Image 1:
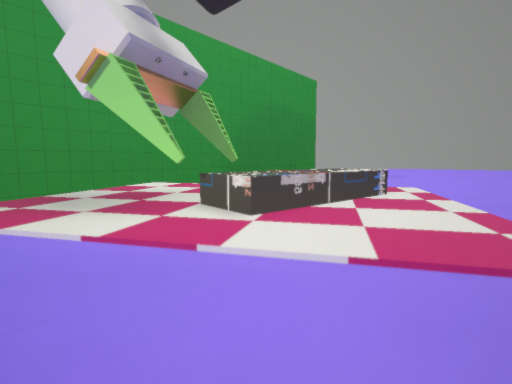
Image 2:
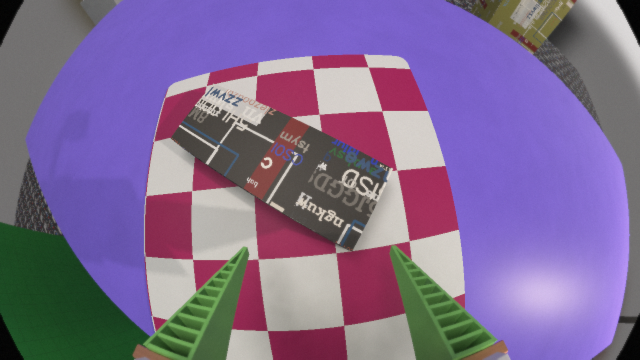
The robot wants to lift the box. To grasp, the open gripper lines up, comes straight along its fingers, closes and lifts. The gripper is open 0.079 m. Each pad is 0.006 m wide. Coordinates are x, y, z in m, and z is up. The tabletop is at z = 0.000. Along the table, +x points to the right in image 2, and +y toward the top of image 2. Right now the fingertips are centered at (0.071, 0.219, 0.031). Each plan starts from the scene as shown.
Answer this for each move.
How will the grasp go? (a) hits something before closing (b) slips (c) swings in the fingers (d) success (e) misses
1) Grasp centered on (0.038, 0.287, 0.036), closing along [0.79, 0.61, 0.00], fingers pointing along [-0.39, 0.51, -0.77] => e
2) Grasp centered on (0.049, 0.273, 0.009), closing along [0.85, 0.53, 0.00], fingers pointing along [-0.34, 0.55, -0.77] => a
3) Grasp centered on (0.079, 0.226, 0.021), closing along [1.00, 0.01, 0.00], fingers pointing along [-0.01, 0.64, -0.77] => b
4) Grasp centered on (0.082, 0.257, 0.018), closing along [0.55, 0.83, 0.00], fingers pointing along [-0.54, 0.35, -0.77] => d
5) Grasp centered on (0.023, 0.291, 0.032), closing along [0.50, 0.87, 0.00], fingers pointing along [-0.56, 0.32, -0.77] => e
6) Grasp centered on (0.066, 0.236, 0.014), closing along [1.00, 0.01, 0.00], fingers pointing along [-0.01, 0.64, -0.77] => b
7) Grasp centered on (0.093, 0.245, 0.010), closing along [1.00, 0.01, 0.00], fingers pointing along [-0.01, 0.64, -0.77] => a
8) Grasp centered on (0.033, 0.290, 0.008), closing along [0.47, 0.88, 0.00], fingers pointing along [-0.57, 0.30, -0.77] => d
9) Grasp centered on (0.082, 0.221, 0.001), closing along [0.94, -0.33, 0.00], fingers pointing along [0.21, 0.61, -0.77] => a
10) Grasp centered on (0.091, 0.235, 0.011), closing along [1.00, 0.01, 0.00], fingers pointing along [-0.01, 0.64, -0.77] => b
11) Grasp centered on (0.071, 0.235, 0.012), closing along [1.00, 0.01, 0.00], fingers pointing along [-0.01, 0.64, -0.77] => b
